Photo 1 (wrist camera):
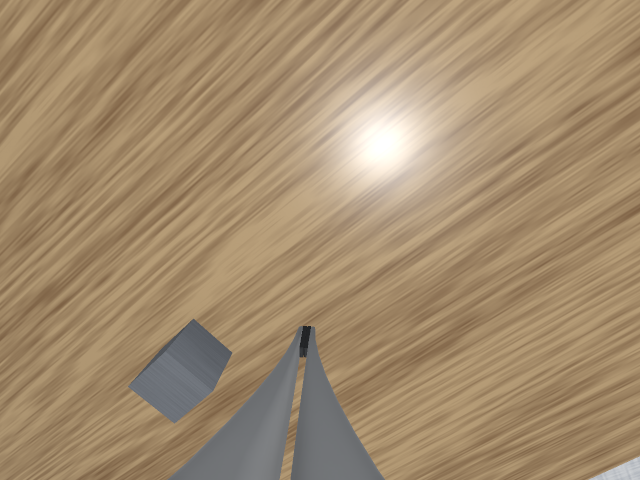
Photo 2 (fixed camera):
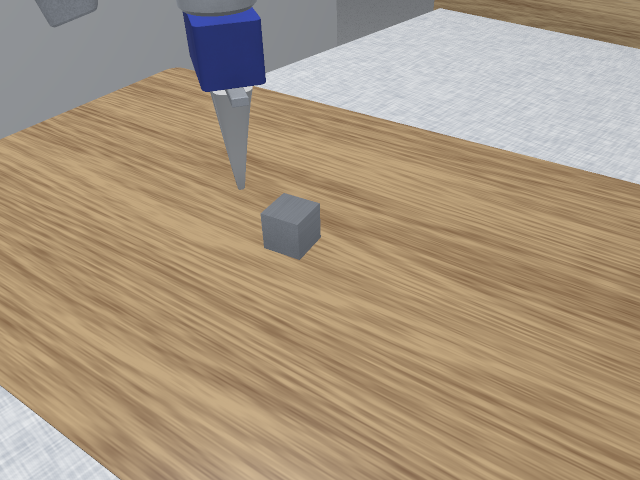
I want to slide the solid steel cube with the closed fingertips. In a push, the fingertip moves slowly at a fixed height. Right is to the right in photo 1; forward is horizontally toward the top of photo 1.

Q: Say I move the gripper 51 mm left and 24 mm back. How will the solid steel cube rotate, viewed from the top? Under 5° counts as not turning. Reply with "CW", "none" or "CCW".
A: CW
